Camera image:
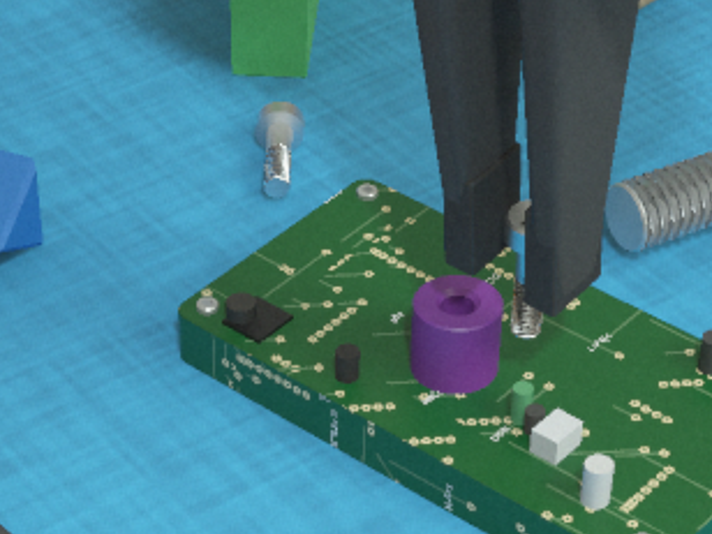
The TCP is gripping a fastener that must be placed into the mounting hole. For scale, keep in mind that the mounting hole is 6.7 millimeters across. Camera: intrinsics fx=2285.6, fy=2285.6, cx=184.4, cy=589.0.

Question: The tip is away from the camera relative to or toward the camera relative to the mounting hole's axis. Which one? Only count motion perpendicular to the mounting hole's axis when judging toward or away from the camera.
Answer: Toward
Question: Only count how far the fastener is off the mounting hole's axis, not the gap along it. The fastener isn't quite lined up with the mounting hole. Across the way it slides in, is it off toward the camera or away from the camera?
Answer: toward
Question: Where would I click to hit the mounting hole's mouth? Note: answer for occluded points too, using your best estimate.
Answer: [458, 301]
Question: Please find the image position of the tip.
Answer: [525, 329]
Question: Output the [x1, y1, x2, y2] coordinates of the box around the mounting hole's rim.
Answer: [441, 290, 475, 312]
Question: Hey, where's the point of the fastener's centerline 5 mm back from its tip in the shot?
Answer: [527, 309]
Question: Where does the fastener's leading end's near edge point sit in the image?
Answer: [524, 339]
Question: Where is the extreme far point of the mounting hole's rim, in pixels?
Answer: [459, 291]
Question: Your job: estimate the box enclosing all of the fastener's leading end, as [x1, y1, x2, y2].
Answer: [510, 320, 540, 339]
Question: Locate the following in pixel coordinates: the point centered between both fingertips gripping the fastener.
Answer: [521, 269]
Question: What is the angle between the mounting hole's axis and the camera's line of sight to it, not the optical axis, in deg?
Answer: 51.8 deg
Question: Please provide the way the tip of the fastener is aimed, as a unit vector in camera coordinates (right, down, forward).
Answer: [0.03, 0.70, 0.71]
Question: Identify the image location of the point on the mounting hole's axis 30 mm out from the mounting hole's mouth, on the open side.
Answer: [466, 174]
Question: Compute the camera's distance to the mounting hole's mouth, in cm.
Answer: 45.6 cm
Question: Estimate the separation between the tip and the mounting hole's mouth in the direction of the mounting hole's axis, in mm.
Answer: 1 mm
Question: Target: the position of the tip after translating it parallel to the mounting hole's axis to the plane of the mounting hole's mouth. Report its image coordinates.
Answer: [524, 335]
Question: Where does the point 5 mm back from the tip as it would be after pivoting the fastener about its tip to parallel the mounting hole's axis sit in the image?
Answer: [527, 309]
